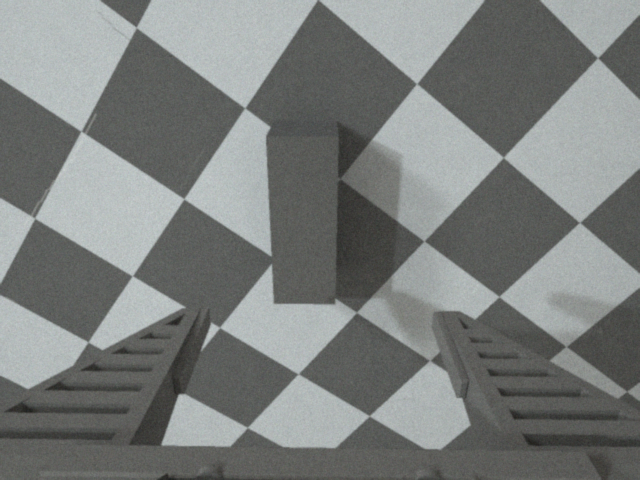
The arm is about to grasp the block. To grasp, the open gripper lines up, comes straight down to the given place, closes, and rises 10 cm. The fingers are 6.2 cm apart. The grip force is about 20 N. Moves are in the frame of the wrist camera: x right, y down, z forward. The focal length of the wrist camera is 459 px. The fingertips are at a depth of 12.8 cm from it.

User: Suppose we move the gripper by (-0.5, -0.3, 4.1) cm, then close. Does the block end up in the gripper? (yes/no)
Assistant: no

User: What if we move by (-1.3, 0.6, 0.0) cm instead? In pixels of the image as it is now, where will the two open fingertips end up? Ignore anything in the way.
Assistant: (164, 337) and (385, 340)

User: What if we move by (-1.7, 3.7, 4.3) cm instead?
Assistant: (192, 397) and (357, 399)
